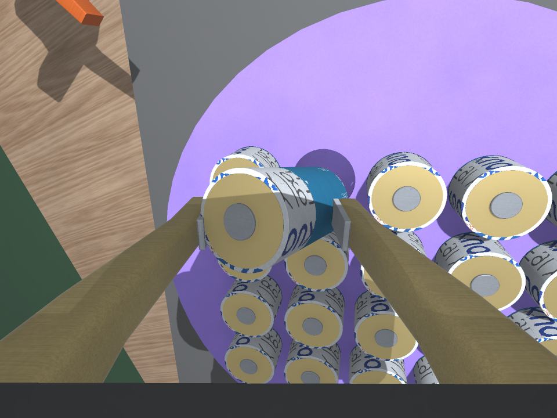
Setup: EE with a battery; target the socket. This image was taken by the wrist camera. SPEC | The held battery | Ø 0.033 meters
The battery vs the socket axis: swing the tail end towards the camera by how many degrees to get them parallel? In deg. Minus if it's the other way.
-7
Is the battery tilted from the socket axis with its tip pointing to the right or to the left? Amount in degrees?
18 degrees right
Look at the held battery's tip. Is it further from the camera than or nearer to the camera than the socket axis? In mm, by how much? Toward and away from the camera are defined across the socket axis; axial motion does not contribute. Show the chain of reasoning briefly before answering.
Tip at (314, 201), socket at (323, 180)
Gap along the axis ≈ 22.1 mm
Pushed straight in, it lands at (319, 188)
Its miss has a component of 8.6 px further from the camera
Scale that way ≈ 1.8 px/mm
Offset = 8.6 / 1.8 = 4.8 mm
=> 4.8 mm further
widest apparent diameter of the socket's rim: 63 px
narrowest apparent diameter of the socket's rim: 60 px
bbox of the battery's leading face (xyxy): [283, 166, 348, 235]
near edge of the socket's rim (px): (334, 150)
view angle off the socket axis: 16 degrees
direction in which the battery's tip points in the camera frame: [0.47, -0.12, 0.87]
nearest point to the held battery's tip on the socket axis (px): (318, 192)
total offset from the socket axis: 4.8 mm
